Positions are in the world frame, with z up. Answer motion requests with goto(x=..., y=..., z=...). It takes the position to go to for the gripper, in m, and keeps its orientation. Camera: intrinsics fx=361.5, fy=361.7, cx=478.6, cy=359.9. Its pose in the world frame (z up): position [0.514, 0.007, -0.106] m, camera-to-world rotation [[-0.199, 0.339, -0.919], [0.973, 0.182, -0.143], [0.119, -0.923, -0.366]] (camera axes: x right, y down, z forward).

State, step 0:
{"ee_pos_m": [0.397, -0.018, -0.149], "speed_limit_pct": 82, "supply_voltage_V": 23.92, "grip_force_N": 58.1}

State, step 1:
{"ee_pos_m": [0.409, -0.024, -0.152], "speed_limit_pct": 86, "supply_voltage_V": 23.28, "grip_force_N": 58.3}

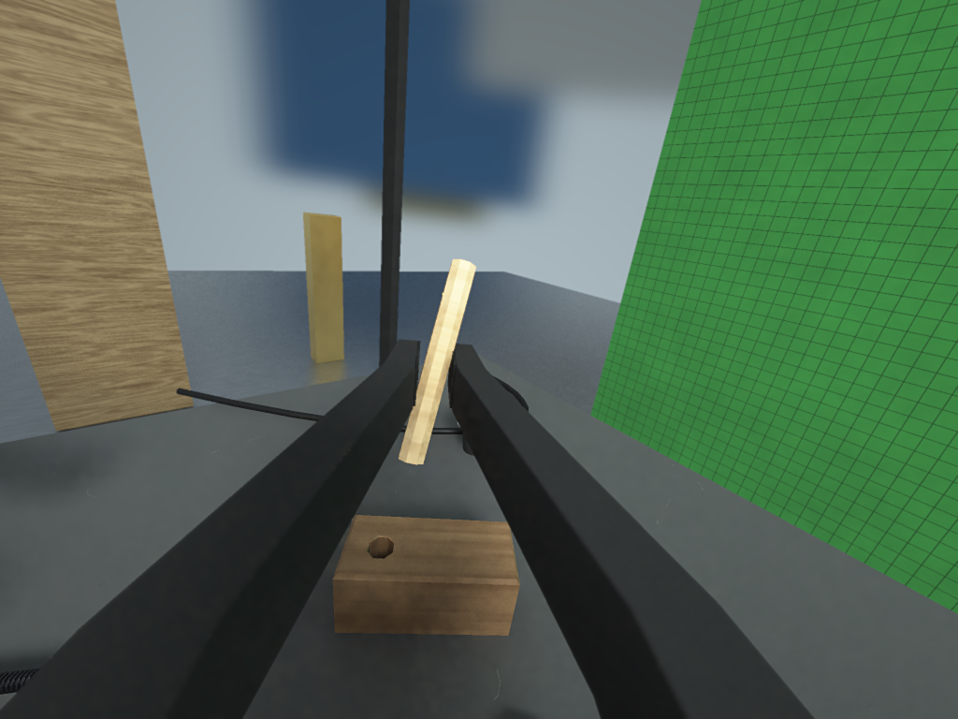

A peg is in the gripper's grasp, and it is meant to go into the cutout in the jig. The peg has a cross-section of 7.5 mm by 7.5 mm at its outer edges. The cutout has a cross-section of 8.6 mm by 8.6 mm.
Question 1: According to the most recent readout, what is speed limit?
86%
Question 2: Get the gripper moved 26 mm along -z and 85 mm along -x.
goto(x=0.324, y=-0.024, z=-0.178)
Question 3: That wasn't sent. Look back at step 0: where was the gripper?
[0.397, -0.018, -0.149]
